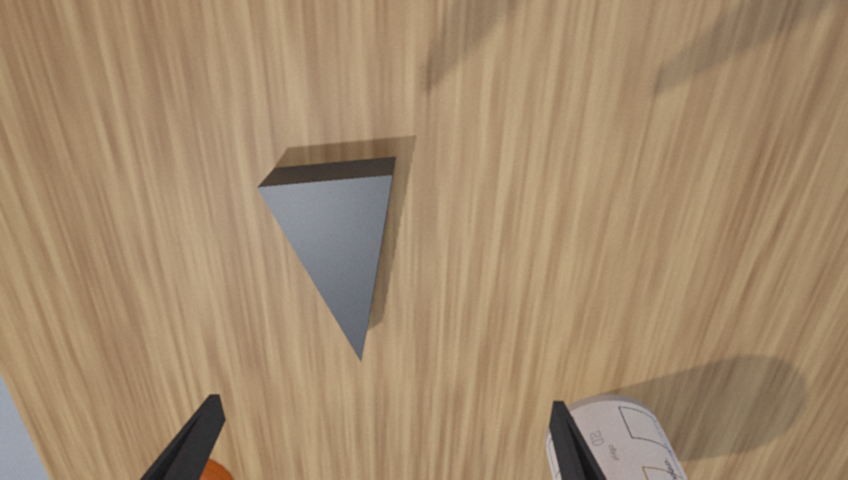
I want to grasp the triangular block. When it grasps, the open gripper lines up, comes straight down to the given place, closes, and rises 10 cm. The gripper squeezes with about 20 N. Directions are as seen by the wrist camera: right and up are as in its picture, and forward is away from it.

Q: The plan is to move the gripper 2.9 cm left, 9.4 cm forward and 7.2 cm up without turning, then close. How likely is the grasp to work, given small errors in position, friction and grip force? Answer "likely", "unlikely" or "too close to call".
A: too close to call
